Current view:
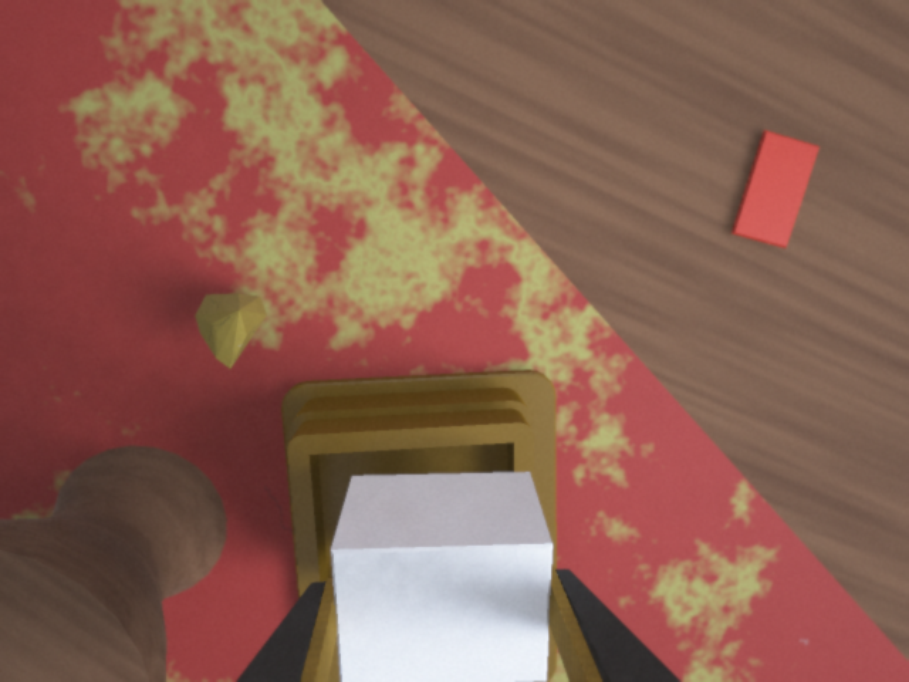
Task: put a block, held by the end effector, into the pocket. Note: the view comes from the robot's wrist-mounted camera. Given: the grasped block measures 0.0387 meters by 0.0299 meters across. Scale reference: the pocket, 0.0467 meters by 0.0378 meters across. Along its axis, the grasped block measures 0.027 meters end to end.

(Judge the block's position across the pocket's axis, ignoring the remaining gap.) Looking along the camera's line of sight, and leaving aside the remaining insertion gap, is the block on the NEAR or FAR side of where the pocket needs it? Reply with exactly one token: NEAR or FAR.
NEAR
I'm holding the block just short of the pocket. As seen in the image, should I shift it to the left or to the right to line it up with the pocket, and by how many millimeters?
To the left, 6 mm
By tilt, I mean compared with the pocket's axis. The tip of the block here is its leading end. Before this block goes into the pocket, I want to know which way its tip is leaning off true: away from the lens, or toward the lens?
Toward the lens
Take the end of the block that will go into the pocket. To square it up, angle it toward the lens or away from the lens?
Away from the lens
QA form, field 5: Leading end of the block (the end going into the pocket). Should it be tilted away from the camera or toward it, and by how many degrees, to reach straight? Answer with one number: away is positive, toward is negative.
5°
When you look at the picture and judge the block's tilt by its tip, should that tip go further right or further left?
The tip should go further left.
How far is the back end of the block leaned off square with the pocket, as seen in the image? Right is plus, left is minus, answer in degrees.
-2°
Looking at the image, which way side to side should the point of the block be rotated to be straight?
Left
